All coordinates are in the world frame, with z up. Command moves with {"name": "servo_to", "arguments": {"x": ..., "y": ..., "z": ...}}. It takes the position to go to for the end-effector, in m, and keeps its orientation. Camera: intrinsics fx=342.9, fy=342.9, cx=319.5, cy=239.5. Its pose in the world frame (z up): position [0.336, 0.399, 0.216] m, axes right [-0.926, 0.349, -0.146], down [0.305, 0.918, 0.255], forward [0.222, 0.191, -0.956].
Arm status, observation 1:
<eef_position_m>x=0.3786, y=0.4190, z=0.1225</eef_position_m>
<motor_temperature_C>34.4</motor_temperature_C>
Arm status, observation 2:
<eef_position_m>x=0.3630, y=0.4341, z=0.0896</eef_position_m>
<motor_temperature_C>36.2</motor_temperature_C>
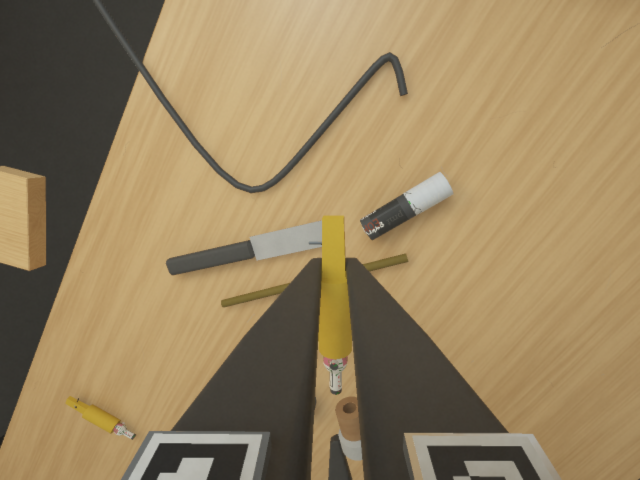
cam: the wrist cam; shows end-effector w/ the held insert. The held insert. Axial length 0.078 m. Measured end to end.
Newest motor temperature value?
36.2 C
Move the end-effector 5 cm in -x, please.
{"name": "servo_to", "arguments": {"x": 0.3130, "y": 0.4341, "z": 0.0896}}
